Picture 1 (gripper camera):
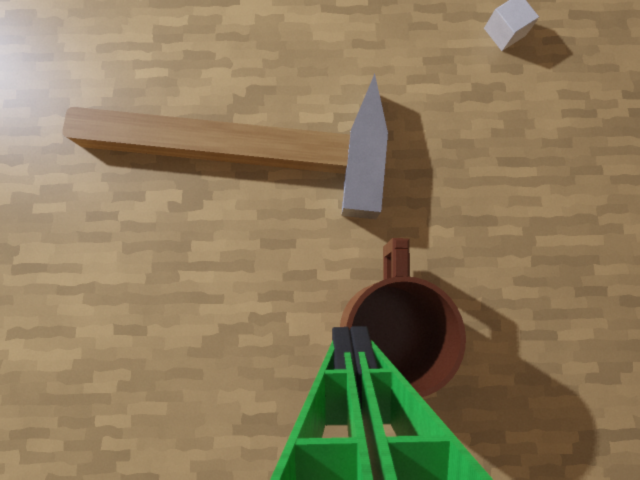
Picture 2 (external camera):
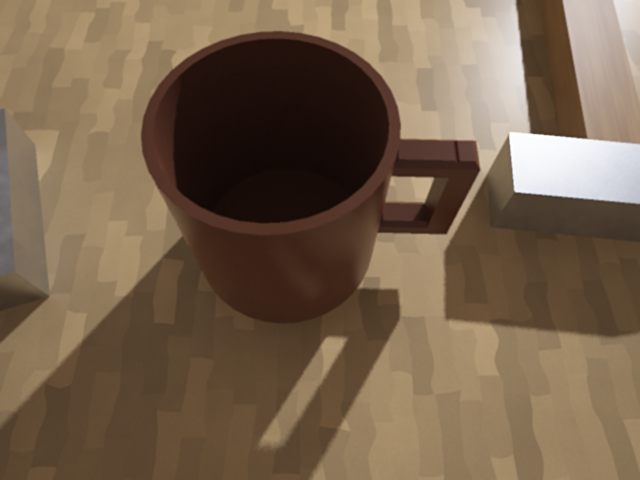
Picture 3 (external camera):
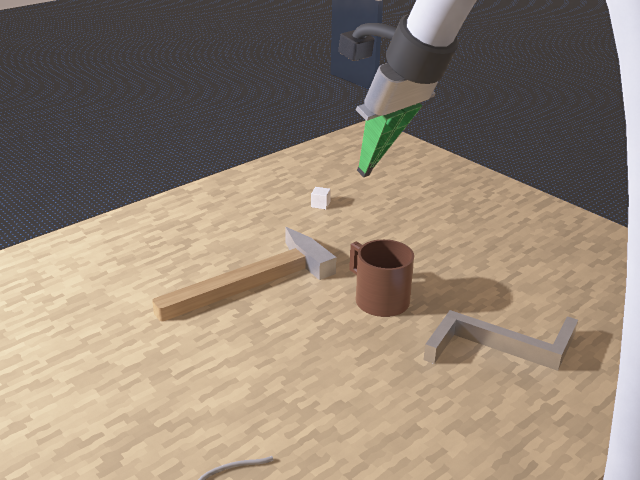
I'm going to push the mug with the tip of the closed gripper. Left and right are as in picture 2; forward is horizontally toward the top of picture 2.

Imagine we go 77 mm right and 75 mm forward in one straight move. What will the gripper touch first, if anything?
Nothing
